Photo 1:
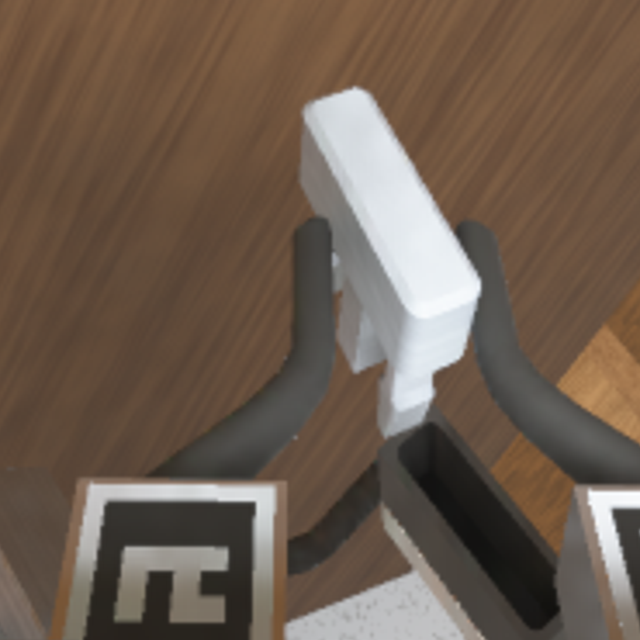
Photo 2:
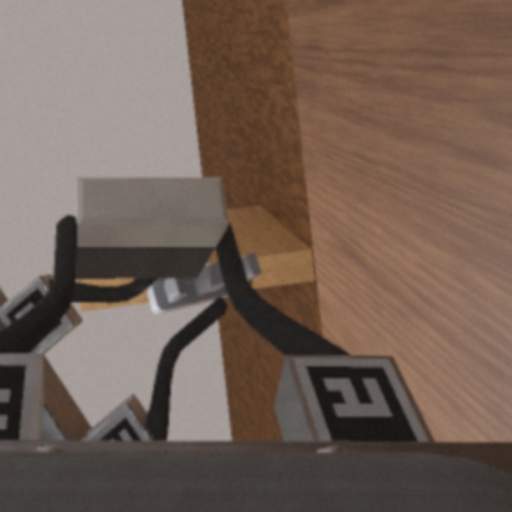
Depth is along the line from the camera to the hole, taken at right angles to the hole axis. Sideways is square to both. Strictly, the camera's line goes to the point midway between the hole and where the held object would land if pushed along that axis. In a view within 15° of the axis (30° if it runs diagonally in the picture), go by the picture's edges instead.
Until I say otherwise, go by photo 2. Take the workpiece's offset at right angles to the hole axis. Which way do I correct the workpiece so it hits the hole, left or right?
left
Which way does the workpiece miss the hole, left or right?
right
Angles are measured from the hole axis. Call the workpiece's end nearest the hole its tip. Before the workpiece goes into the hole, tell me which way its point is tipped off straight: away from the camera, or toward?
Toward
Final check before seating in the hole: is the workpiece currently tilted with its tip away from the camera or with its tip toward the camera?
It is tilted with its tip 7.3° toward the camera.
